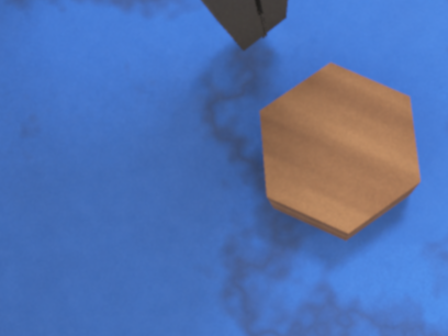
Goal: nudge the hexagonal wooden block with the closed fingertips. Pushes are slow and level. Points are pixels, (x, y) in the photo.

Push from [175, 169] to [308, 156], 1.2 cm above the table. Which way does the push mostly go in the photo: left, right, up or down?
right

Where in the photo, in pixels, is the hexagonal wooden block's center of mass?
[338, 154]

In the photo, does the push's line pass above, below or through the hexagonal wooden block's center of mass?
Through it

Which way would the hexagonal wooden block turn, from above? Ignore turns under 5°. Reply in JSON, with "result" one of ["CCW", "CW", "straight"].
{"result": "straight"}
